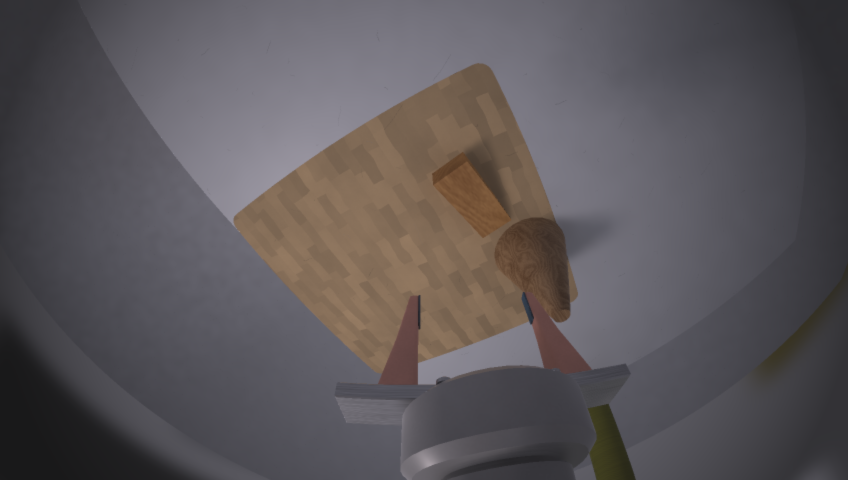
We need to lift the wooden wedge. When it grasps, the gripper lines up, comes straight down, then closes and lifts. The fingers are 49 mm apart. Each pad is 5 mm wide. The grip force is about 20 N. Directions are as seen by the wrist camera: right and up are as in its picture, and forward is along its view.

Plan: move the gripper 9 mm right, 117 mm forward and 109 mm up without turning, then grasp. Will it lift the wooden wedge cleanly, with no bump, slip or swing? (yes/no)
no

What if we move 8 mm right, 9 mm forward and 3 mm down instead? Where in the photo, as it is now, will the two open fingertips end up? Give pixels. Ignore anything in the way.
(436, 301) and (531, 297)

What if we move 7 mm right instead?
(435, 298) and (535, 294)
